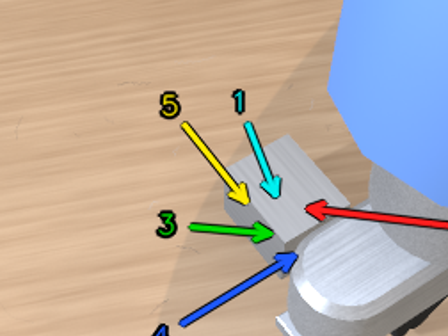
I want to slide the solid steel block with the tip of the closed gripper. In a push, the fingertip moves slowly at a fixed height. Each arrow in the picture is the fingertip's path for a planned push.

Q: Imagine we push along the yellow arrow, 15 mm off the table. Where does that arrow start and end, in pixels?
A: From [184, 125] to [245, 200]

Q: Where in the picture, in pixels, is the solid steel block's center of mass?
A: [284, 206]

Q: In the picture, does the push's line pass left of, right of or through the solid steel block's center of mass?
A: Left of it

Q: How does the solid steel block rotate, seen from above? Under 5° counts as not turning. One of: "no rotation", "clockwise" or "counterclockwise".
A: counterclockwise
